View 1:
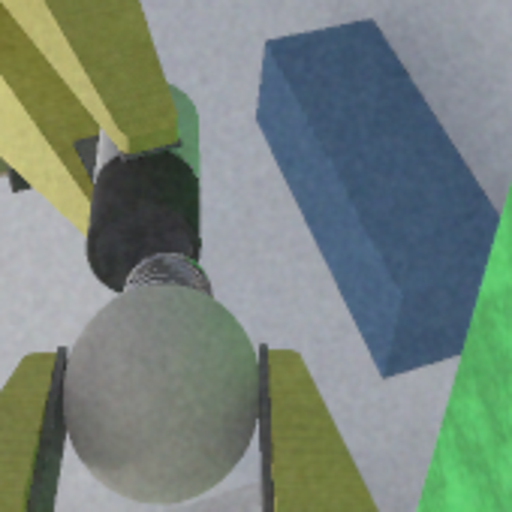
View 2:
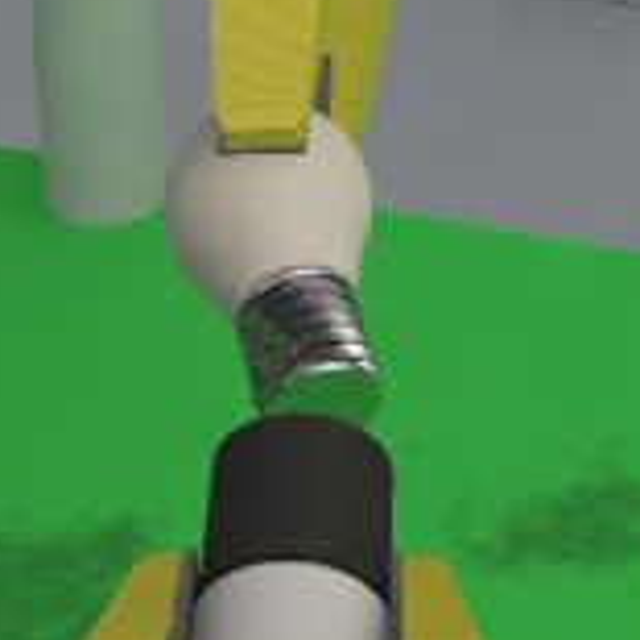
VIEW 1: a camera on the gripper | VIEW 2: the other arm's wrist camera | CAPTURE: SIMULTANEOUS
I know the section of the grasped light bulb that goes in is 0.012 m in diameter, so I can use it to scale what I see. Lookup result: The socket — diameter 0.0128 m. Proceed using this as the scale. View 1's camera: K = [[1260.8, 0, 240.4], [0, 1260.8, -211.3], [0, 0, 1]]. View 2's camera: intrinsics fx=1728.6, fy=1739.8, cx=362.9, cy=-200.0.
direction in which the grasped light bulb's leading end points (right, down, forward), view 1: [-0.03, 0.00, 1.00]
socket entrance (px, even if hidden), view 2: (303, 466)
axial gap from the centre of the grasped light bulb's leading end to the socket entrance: 8.2 mm
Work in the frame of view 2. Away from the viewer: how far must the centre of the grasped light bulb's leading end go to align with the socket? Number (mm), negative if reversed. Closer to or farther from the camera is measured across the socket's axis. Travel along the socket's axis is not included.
-3.3
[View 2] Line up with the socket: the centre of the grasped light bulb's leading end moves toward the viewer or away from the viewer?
toward
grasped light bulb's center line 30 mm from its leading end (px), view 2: (258, 174)
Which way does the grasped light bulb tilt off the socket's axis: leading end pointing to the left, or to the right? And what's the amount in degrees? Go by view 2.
right, 16°
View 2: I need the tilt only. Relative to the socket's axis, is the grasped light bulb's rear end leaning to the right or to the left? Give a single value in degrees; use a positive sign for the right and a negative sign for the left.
-16
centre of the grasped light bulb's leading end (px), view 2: (322, 410)
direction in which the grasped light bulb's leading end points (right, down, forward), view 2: [0.24, 0.54, -0.81]
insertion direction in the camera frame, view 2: [-0.03, 0.56, -0.83]
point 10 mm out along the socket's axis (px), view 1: (140, 300)
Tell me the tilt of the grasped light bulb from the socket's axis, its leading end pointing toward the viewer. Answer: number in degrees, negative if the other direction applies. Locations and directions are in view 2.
+2
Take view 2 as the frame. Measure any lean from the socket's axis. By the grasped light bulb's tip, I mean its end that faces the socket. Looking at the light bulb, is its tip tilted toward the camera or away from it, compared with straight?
toward
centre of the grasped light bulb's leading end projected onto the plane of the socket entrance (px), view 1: (168, 256)
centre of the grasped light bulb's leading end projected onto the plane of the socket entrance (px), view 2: (317, 490)
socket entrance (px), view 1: (143, 250)
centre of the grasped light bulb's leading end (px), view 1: (167, 296)
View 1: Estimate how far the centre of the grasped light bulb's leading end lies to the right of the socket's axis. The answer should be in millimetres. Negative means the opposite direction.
+3.4
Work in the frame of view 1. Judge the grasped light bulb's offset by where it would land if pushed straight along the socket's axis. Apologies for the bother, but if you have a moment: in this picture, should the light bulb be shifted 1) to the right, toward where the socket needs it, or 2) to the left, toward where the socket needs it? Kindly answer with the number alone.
2
